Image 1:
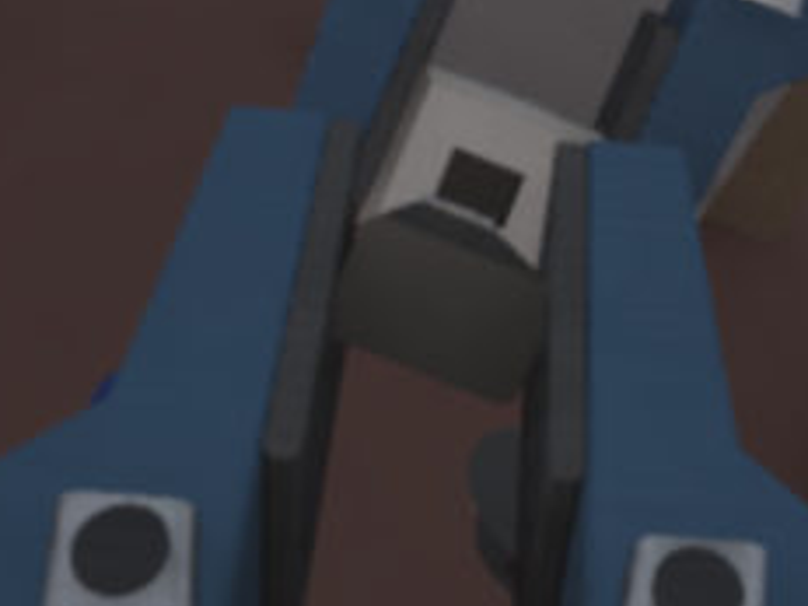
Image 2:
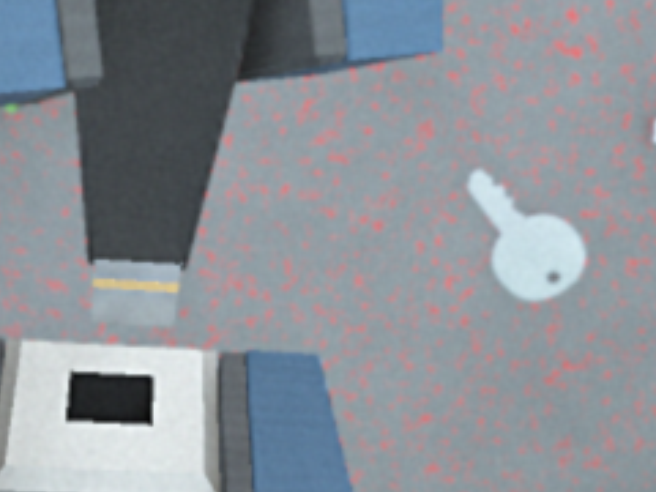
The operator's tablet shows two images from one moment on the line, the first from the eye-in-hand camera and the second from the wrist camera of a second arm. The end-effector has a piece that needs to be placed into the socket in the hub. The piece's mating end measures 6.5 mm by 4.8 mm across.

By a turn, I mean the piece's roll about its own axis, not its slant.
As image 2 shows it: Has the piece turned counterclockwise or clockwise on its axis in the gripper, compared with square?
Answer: clockwise
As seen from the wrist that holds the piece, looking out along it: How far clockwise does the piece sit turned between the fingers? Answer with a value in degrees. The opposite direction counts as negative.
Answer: 17
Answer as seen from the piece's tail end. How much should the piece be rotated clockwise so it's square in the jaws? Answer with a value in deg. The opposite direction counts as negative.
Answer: -17
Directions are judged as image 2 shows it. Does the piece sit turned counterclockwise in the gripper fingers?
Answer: no
